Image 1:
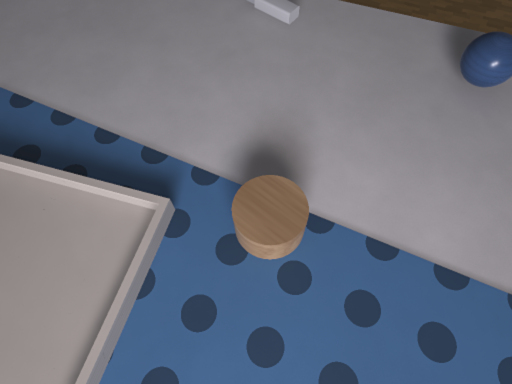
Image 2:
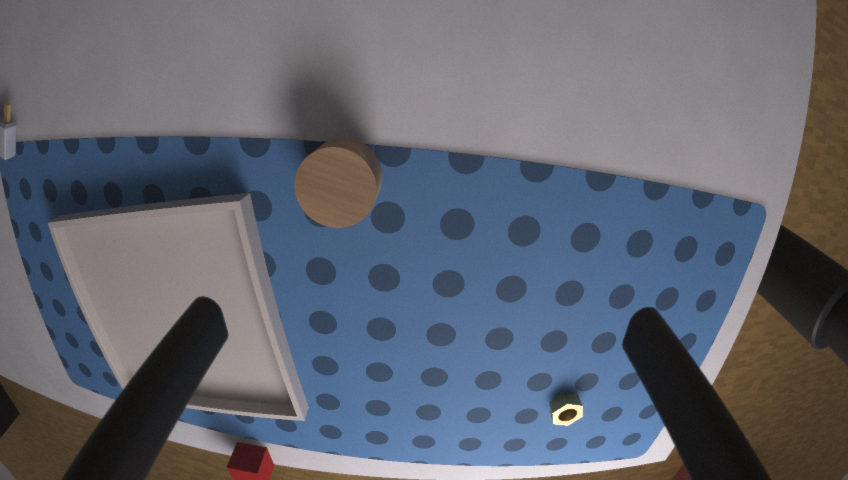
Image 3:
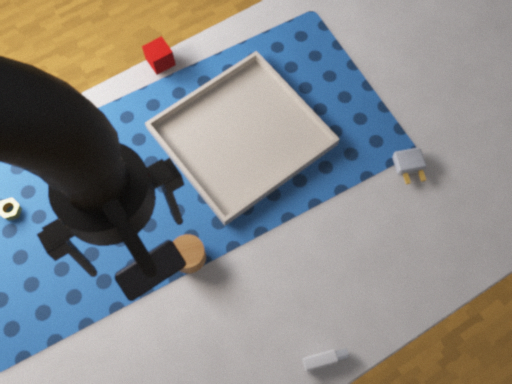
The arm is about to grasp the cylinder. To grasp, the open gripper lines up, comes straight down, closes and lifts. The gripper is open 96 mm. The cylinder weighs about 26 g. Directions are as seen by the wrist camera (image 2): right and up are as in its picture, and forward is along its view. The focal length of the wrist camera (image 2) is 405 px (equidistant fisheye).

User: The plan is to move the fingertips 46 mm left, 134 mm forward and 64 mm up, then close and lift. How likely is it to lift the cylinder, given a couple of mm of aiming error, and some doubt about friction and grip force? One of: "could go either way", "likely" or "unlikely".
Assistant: likely
